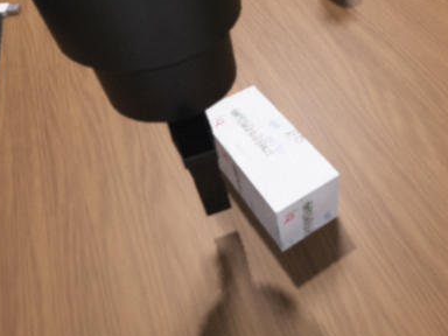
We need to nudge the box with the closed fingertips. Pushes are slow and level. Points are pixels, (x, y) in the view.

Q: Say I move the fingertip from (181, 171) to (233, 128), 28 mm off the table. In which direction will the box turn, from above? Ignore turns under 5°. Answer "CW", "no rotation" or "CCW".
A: CW
